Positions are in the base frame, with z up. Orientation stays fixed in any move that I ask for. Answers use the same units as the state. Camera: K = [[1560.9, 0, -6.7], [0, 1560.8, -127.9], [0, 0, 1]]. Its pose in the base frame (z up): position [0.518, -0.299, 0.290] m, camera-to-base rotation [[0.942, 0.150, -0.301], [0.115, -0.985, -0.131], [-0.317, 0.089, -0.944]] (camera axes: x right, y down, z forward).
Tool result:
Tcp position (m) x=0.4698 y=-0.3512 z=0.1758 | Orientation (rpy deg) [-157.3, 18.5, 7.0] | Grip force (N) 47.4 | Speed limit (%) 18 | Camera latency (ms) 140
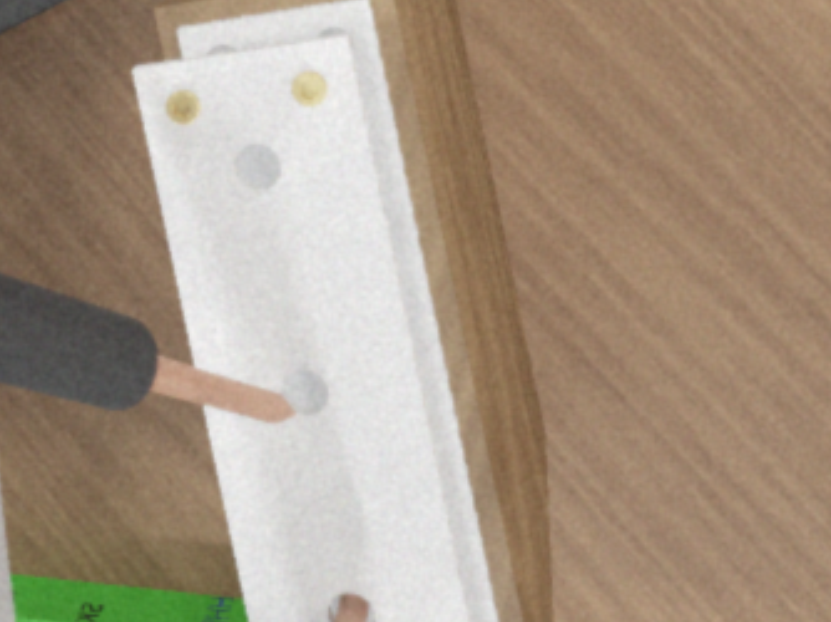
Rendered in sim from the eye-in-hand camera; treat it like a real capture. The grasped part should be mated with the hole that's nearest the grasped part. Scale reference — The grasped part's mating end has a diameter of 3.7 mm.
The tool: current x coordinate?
0.4698
